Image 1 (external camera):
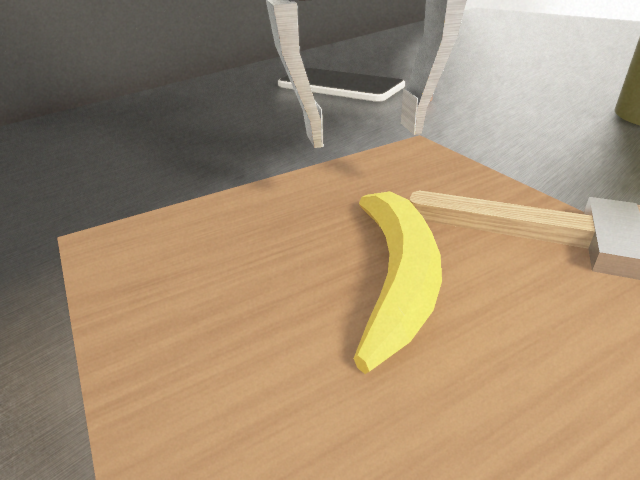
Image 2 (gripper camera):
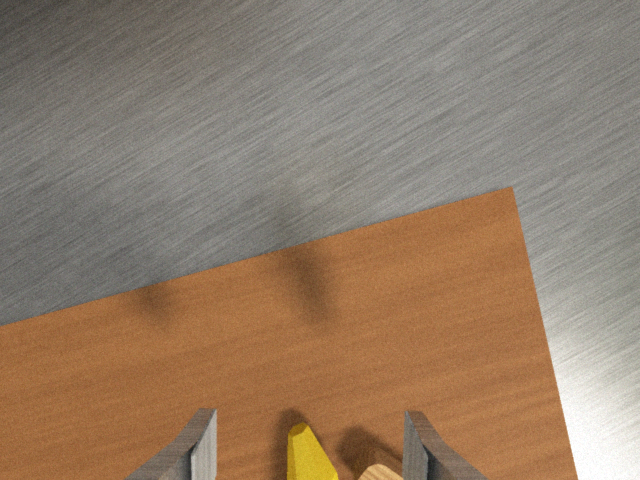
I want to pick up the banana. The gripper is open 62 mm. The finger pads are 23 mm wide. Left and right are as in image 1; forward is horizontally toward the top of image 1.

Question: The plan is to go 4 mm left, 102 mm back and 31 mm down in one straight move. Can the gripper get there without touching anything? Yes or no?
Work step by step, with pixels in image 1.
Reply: Path of the gripper's tip: (363, 134) to (371, 264)
Height above the table: 44 mm to 13 mm
After 79 mm, a finger hits the banana at (412, 205).
Answer: No
